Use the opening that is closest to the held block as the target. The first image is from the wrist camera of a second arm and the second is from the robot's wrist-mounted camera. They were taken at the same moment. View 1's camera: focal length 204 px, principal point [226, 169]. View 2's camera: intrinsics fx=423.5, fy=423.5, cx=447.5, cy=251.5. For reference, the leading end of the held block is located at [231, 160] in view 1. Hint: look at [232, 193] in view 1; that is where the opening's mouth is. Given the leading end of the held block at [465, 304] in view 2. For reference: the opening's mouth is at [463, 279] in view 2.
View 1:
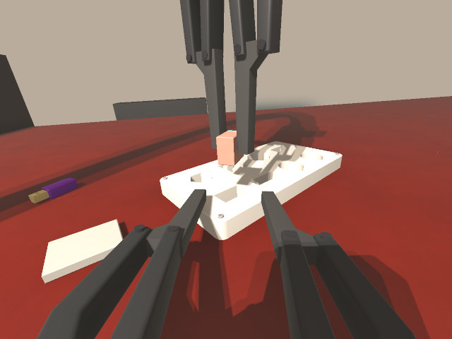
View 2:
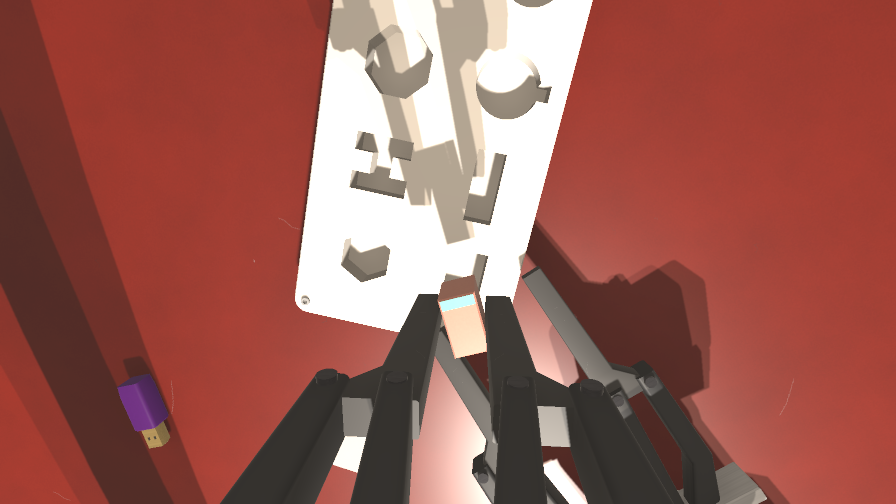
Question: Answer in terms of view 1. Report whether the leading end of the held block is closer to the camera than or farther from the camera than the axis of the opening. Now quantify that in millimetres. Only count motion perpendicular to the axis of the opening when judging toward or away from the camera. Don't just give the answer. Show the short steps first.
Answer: View 1: leading end at [231, 160], opening at [232, 193]
View 2: leading end at [465, 304], opening at [463, 279]
Let g be the gap along the axis, d the offset away from view 1's camera, and s the offset to the right in view 1
s ≈ 0.6 mm
In view 1 it looks 24.2 mm out along the axis: 0.87 g + 0.49 d = 24.2
In view 2 it looks 9.3 mm out along the axis: 0.3 g - 0.72 d - 0.63 s = 9.3
Solving: g = 28.7 mm, d = -1.5 mm
So: Closer, 1.5 mm
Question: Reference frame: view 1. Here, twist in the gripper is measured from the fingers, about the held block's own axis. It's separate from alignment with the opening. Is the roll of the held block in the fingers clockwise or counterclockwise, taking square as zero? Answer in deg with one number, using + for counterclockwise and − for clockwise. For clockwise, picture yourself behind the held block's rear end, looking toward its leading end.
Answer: 16
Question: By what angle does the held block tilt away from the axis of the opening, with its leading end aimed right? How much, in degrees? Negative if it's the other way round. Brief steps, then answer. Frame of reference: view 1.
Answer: Leading end at [231, 160]
20 mm back along its center line: [230, 133]
If it were straight, that would be at [230, 133]
The difference has a component of 0.0 px left
At about 1.42 px/mm, that's 0.0 / 1.42 = 0.0 mm
Its rear end leans asin(0.0 / 20) = 0° that way
So: 0
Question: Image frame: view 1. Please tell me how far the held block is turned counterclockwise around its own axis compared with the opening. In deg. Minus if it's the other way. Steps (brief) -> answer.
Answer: Across its leading end, its midline runs from [224, 160] to [238, 161]
Matched to the opening, that would run from [226, 158] to [236, 162]
So it's rolled about 28° counterclockwise
So: 28
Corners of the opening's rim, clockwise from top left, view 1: [213, 195], [236, 185], [250, 191], [226, 203]
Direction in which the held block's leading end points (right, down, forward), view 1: [0.05, 0.92, 0.38]
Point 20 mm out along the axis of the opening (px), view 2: [462, 294]
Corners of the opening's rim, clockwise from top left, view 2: [451, 247], [488, 256], [475, 309], [439, 301]
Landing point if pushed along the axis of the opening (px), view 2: [466, 281]
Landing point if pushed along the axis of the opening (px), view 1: [233, 194]
